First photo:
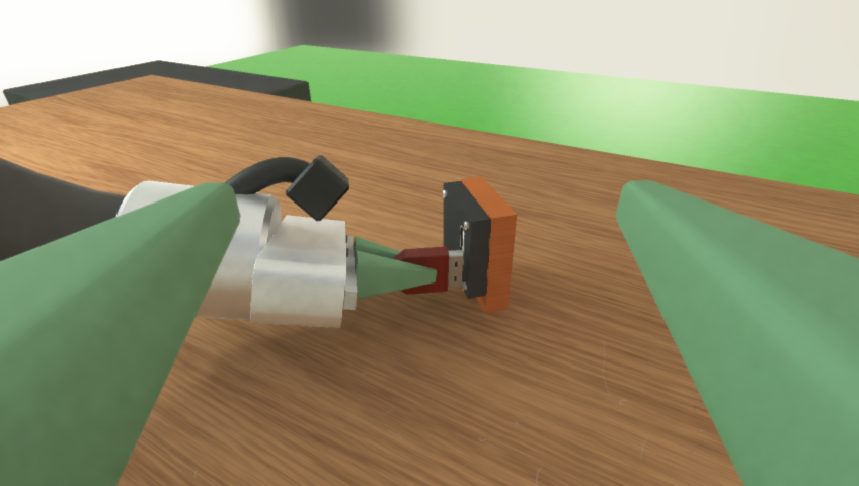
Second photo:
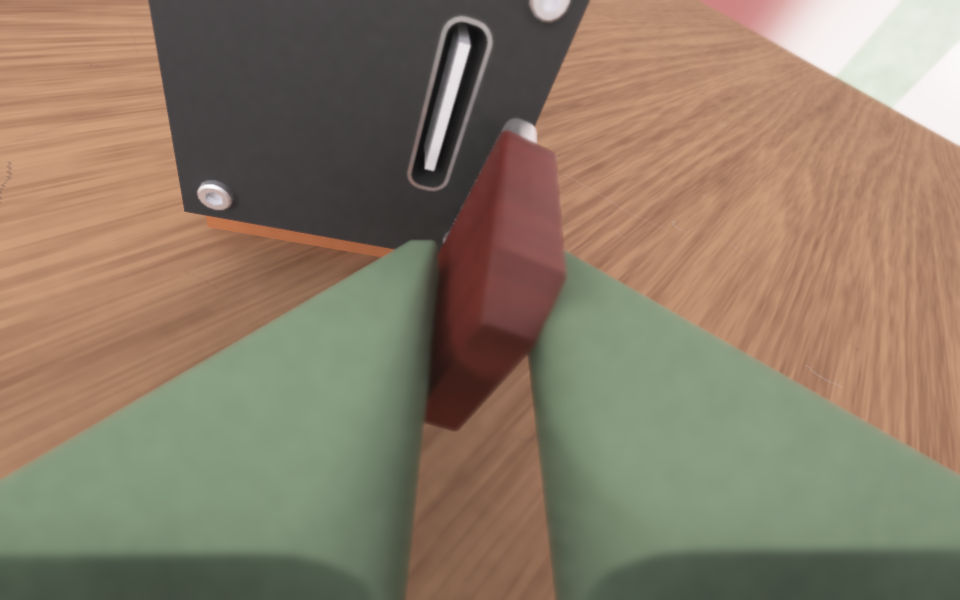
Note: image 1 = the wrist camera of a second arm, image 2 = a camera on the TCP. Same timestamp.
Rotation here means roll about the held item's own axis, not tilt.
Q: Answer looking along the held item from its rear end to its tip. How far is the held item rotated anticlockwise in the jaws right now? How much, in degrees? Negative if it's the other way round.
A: -24.7

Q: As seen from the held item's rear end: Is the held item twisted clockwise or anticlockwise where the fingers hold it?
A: clockwise

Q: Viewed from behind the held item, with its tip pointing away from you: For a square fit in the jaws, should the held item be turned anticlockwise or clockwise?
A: anticlockwise
